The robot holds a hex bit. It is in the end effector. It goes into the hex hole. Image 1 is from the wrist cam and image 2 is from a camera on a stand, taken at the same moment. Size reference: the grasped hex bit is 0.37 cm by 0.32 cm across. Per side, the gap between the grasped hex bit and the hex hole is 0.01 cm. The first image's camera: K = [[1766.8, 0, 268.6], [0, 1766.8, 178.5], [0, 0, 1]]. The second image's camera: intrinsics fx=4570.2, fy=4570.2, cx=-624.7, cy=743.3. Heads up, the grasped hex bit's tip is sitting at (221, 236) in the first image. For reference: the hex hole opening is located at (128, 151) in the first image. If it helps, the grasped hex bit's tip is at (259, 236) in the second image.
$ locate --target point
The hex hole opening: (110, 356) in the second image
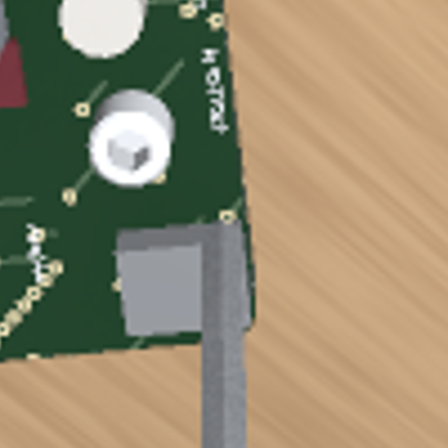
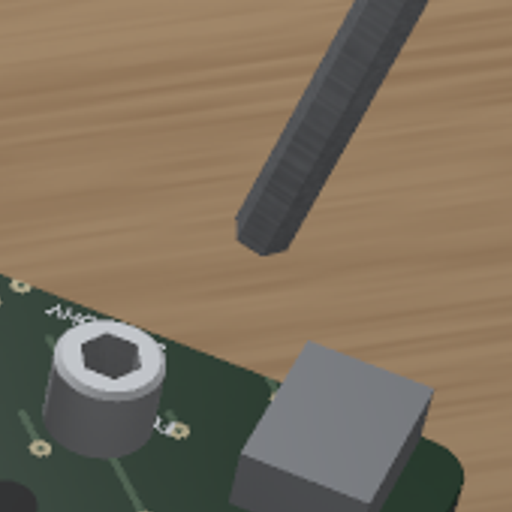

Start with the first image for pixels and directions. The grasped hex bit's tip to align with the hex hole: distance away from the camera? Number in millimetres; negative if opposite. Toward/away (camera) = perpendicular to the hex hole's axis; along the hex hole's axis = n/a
-3.8
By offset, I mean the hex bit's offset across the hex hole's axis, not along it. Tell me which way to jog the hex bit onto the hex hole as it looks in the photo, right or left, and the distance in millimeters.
Left, 8.3 millimeters
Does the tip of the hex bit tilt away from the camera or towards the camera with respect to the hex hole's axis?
towards
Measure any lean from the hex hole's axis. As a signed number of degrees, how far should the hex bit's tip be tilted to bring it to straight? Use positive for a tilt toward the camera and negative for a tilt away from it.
-11°
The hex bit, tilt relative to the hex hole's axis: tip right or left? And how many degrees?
left, 3°
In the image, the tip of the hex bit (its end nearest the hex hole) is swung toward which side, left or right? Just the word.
left
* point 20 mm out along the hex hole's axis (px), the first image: (110, 254)
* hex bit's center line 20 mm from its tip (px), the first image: (223, 403)
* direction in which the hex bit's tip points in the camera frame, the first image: [-0.03, -0.57, 0.82]
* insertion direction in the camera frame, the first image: [-0.01, -0.39, 0.92]
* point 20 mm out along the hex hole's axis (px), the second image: (161, 108)
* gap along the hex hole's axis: 6.6 mm
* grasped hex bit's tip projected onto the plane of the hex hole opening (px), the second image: (241, 314)
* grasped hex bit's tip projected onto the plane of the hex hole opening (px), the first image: (223, 203)
